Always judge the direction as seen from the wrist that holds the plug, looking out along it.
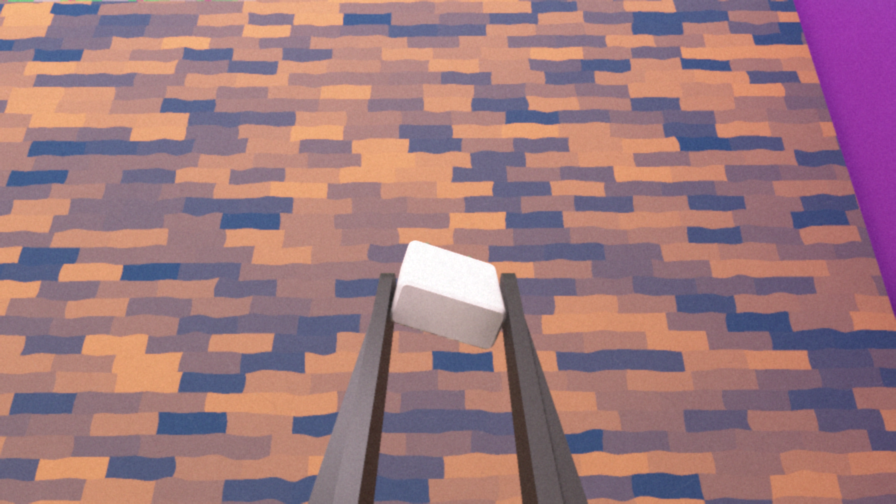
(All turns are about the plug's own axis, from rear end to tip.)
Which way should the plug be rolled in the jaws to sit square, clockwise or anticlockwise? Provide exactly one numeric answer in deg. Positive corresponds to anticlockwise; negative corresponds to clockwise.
19
